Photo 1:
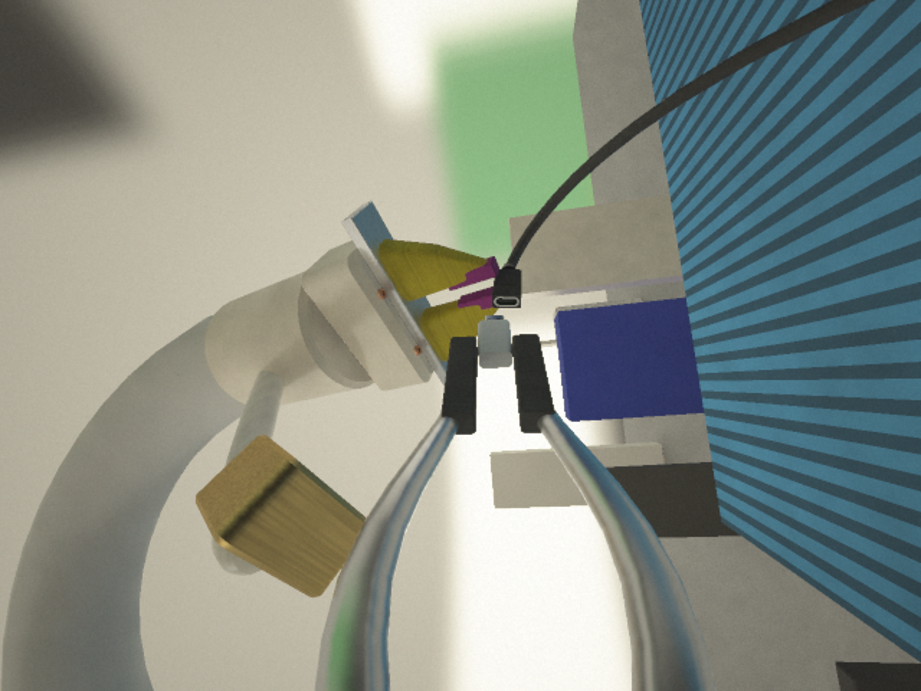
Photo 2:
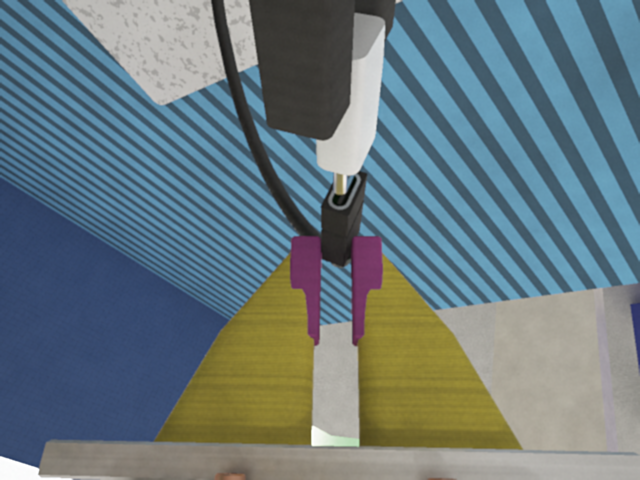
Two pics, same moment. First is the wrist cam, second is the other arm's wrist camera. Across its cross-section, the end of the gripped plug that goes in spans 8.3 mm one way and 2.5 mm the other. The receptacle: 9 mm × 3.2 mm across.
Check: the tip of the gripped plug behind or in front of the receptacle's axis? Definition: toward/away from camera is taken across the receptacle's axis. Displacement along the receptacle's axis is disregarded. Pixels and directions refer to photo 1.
Behind
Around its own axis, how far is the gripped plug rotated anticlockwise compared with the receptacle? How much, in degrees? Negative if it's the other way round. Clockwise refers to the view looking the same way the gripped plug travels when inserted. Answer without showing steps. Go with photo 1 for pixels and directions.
1
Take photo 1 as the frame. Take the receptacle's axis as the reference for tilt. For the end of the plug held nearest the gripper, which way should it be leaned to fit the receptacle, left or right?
left
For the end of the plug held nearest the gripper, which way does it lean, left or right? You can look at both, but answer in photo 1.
right
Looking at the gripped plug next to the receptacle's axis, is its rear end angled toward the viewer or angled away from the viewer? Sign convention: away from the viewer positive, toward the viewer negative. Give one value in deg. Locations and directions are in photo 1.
-3
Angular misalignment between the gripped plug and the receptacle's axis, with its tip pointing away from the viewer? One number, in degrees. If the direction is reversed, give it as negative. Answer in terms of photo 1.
3
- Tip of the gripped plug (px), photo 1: [493, 317]
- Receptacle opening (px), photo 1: [506, 301]
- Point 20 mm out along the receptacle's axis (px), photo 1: [504, 330]
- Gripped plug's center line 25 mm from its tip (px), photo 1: [495, 356]
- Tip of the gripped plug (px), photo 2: [345, 179]
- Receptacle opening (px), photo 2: [344, 189]
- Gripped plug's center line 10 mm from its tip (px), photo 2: [347, 136]
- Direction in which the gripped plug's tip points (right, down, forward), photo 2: [0.02, 0.59, 0.81]
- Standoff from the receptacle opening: 10 mm
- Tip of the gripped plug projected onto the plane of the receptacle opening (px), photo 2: [343, 209]
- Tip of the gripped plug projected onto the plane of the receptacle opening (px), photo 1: [495, 304]
